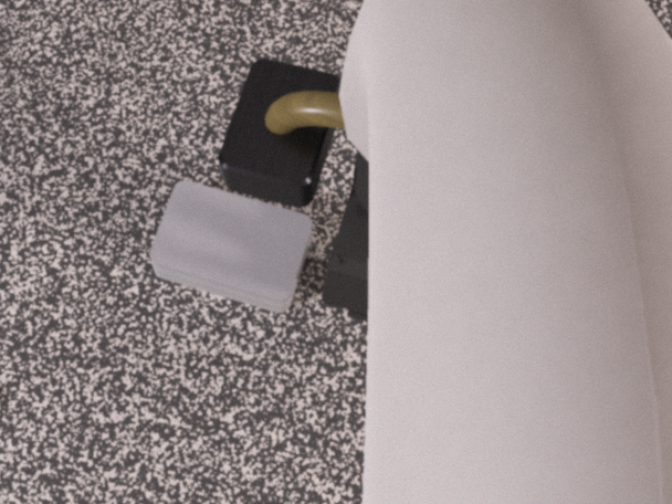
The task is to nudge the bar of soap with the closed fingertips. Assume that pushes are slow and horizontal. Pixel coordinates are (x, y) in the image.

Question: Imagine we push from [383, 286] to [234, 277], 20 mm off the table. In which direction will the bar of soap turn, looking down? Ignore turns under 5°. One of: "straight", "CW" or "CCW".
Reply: CW

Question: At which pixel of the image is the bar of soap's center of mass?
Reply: [232, 246]

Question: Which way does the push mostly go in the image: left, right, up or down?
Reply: left
